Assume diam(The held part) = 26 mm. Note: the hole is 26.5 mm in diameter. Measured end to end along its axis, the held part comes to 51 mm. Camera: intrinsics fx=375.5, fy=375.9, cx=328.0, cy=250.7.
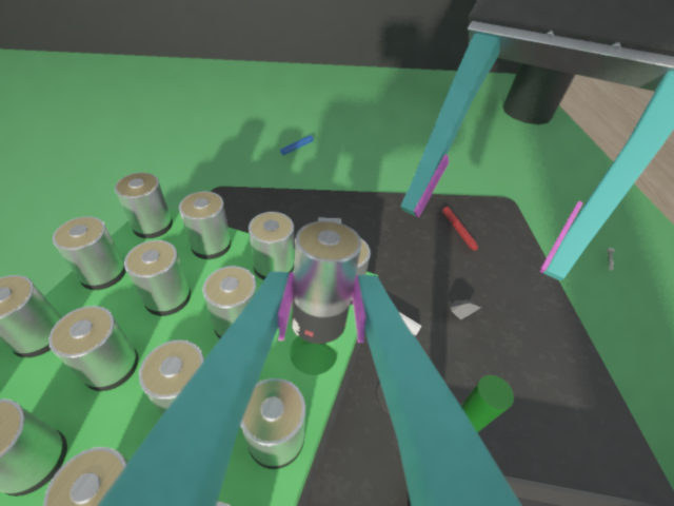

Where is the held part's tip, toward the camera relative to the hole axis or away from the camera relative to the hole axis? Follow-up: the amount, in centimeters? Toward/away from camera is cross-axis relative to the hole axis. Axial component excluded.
0.20 cm toward
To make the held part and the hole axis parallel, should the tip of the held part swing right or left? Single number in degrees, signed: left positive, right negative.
-2
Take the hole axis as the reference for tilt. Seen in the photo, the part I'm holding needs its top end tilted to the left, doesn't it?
Yes
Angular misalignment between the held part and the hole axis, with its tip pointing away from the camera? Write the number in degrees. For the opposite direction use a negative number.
-8
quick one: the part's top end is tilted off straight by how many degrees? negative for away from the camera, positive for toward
-8°
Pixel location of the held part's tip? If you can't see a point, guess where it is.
[318, 321]
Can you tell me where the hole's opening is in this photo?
[313, 352]
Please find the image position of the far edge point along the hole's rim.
[315, 330]
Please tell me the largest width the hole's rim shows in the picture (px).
48
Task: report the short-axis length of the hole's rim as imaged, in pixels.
44
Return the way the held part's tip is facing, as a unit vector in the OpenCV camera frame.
[-0.09, 0.76, 0.64]
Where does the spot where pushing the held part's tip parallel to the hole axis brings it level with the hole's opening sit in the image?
[316, 355]
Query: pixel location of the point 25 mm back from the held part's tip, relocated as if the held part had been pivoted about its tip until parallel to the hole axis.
[321, 290]
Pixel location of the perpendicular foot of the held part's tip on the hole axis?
[316, 318]
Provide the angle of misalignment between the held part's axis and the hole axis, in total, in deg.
8
